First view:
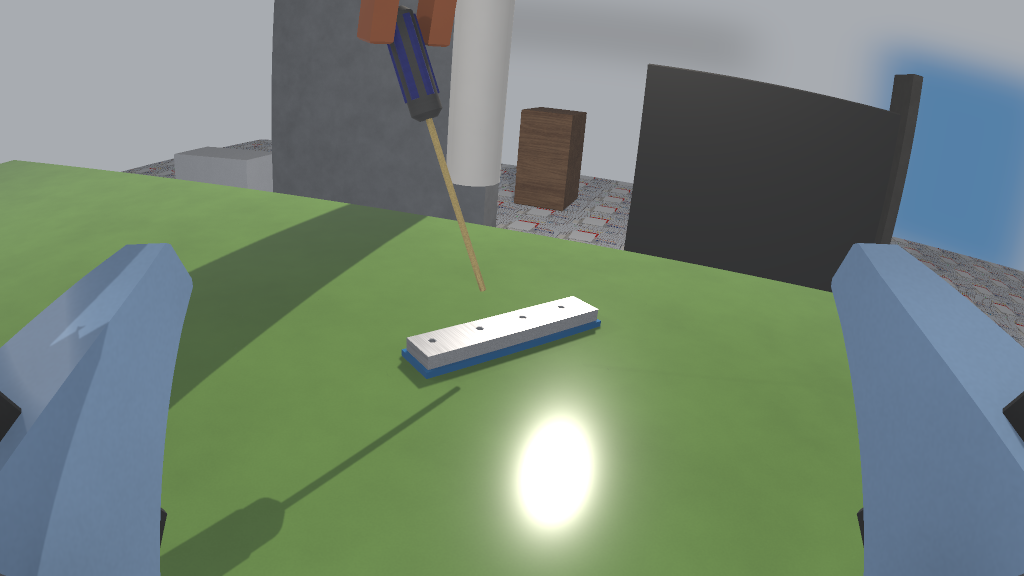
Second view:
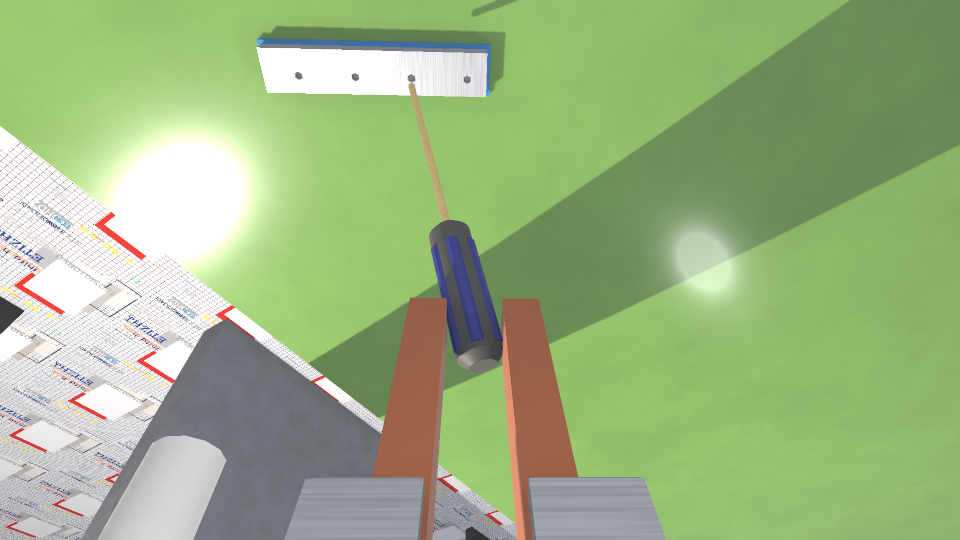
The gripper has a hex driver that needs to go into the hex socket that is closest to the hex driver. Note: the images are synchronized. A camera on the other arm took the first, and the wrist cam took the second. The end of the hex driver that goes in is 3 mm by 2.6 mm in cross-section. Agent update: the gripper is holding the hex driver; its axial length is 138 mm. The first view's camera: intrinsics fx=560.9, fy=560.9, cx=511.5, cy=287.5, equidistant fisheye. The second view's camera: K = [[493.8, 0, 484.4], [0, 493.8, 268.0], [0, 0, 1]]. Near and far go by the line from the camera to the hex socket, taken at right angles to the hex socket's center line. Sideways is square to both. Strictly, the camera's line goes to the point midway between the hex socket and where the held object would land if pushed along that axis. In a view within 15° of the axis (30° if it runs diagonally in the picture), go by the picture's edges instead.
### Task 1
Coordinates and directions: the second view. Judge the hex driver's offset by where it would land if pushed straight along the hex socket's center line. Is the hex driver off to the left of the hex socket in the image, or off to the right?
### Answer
It's off to the right.
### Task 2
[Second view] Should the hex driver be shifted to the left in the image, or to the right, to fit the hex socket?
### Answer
It should be shifted to the left.
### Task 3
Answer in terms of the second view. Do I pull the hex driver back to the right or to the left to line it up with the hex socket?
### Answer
left
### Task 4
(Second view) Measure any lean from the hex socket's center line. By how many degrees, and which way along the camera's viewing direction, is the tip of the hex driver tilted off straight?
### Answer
12° toward the camera
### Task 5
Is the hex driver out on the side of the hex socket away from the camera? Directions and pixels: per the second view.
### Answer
No
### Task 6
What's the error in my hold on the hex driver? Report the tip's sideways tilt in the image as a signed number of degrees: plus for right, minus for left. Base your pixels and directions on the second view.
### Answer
-18°
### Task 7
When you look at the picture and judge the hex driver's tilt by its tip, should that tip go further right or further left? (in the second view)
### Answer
The tip should go further right.
